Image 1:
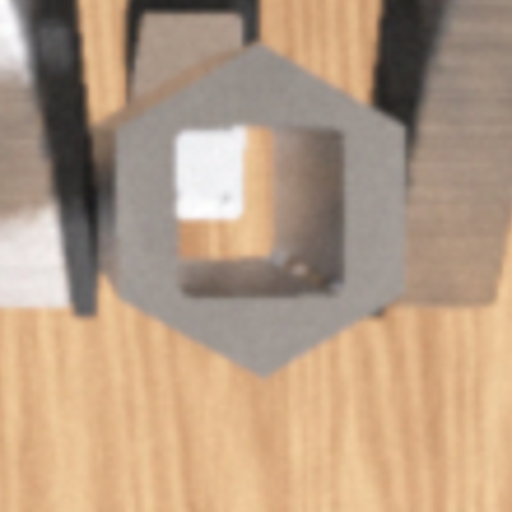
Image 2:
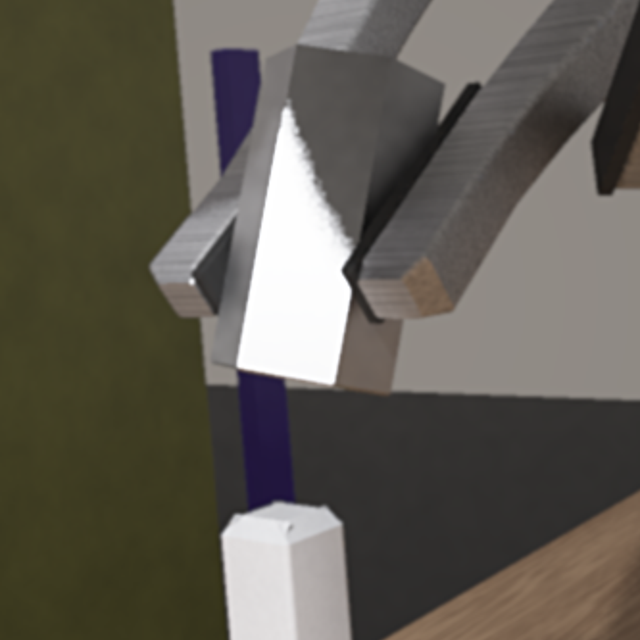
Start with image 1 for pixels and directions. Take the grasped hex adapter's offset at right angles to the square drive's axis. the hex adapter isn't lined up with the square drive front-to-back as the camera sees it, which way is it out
forward, toward the camera

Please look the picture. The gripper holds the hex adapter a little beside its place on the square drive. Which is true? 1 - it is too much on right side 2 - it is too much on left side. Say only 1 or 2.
1

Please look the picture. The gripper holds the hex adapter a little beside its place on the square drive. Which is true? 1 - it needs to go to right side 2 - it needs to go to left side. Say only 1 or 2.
2

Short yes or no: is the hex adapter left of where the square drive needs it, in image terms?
No

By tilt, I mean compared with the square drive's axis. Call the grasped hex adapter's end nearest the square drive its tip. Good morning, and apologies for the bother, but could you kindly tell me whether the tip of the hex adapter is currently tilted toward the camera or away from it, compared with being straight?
Away

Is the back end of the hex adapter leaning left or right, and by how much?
Right, 5.4°
